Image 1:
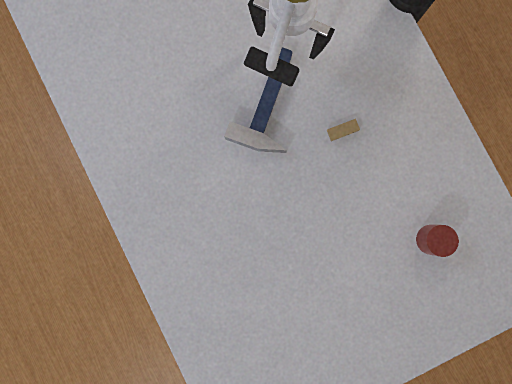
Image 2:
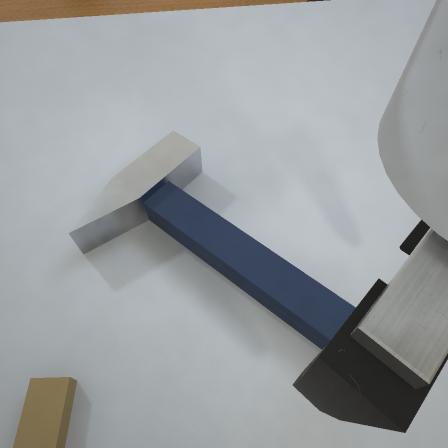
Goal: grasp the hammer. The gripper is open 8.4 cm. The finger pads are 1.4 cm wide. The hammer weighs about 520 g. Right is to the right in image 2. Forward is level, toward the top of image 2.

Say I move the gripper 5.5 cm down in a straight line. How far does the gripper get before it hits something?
About 4.6 cm
